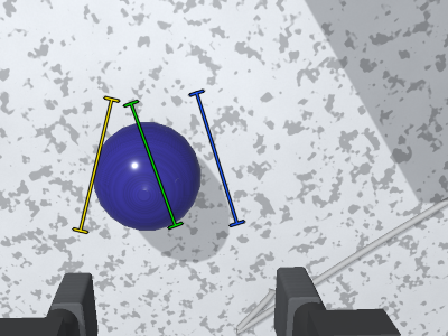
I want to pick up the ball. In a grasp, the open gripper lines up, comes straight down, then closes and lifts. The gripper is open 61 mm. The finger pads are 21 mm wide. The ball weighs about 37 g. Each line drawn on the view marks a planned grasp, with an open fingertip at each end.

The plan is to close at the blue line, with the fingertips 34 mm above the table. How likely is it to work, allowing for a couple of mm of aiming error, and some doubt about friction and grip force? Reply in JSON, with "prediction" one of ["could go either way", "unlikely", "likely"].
{"prediction": "unlikely"}
